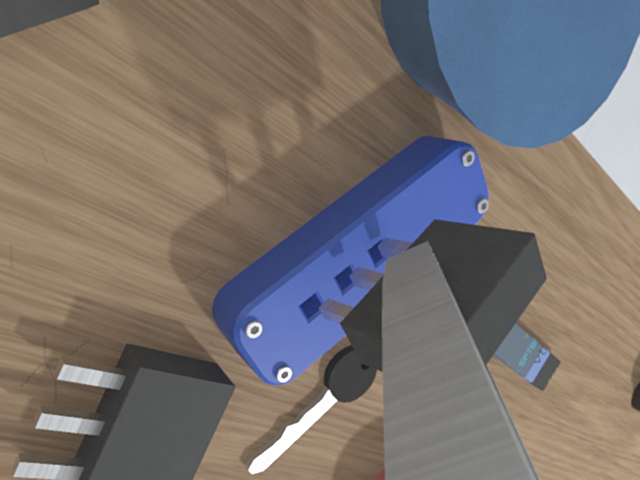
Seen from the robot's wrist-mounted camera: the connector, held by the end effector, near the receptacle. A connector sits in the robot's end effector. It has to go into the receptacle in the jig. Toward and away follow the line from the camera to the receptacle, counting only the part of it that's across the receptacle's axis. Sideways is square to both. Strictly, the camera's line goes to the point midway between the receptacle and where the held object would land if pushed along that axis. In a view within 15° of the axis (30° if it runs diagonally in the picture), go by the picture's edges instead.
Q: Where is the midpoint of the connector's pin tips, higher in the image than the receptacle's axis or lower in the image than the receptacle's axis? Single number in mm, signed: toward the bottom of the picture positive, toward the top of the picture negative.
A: -1.8
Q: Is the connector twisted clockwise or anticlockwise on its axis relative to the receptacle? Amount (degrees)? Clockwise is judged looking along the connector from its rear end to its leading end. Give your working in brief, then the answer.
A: Across its leading end, its midline runs from (321, 313) to (388, 242)
Matched to the receptacle, that would run from (321, 313) to (388, 242)
So it's rolled about 0°
So: 0°
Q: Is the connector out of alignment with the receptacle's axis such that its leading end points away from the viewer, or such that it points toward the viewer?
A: toward
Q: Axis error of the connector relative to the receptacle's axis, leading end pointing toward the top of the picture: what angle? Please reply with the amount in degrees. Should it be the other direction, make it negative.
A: -10
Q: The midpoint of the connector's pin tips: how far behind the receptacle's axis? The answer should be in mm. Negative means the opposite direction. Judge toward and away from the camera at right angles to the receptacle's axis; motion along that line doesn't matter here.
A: -2.2
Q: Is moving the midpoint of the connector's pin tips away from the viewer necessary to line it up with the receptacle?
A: yes
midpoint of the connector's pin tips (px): (356, 276)
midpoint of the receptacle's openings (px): (347, 279)
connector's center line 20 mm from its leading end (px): (417, 293)
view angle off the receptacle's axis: 40°
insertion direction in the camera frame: [-0.52, -0.27, 0.81]
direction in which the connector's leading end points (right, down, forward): [-0.65, -0.14, 0.75]
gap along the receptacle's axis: 5.1 mm
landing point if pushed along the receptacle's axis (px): (345, 270)
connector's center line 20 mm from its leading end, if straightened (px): (406, 305)
